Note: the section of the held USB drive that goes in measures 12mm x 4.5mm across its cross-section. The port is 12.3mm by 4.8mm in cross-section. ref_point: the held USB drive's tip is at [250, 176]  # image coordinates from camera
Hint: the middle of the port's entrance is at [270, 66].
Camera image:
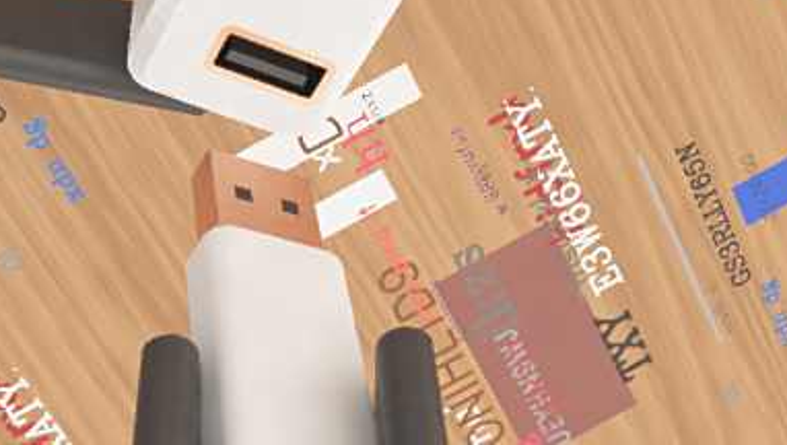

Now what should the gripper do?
Tilt the held USB drive's back end 5 degrees left and 2 degrees toward the camera, pivoting on its leading end. Move the held USB drive 3 mm right and 4 mm toward the camera. Then slide it straight in.
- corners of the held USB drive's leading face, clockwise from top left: [208, 146], [310, 176], [291, 205], [190, 176]
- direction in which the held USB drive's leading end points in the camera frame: [-0.14, -0.55, 0.82]
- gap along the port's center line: 13 mm
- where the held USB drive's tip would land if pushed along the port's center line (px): [248, 97]
